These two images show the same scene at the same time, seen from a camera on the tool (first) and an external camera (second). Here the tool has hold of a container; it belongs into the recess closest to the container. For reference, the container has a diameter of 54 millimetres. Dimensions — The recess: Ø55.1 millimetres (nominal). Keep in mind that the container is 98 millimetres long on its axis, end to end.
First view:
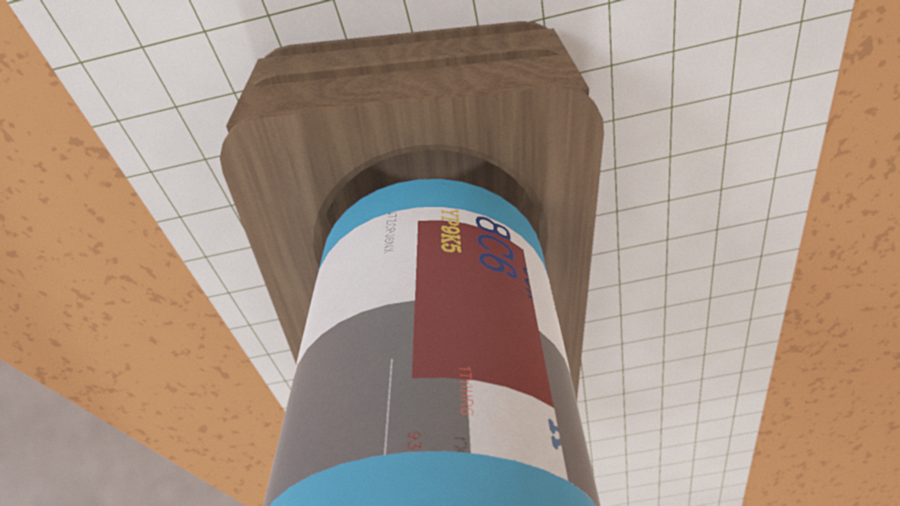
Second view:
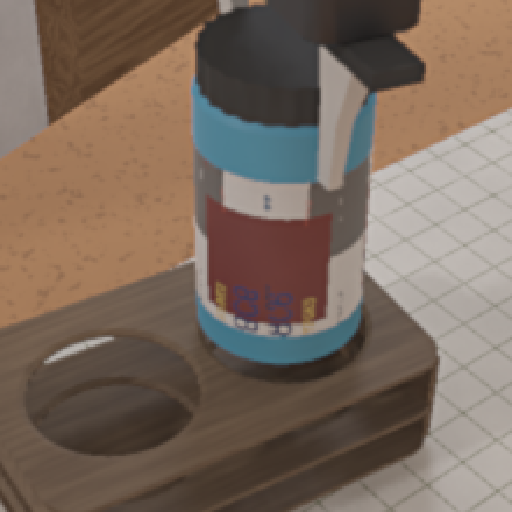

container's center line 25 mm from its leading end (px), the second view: (280, 254)
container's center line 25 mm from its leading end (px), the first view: (433, 342)
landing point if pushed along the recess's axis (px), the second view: (278, 326)
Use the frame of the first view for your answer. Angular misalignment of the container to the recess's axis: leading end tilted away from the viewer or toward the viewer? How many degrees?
1° away
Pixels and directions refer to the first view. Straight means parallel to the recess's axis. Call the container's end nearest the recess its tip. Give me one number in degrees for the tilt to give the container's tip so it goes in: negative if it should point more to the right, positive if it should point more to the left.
+3°
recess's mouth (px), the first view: (432, 248)
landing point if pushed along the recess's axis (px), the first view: (432, 255)
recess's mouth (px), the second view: (285, 324)
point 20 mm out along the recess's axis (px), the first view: (436, 303)
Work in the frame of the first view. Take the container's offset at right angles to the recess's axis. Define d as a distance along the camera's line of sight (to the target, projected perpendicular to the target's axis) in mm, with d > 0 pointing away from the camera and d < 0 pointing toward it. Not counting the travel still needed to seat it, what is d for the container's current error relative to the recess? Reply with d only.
2.4
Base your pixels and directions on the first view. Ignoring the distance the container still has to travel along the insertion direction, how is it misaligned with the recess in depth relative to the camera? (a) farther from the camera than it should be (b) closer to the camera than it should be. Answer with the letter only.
a
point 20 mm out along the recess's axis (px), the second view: (286, 278)
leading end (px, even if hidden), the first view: (433, 267)
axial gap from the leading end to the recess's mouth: 4.9 mm
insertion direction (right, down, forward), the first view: [-0.07, -0.64, 0.77]
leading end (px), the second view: (279, 315)
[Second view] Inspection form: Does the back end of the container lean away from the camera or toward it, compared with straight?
The back end leans 3° away from the camera.
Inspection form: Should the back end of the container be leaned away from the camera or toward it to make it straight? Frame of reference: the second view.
The back end should be leaned 3° toward the camera.
